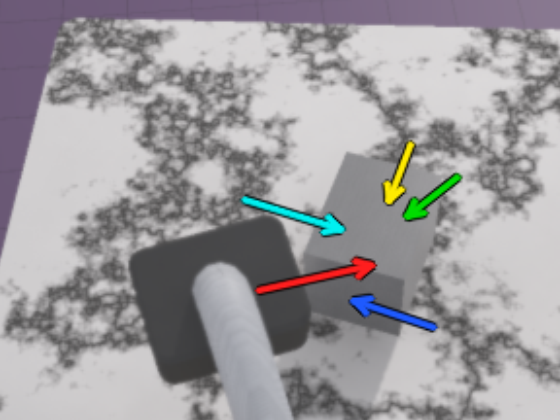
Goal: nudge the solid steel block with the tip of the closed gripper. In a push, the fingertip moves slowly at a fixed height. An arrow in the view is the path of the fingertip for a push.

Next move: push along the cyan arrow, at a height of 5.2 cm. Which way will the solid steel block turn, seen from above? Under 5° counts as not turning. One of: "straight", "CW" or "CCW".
CCW
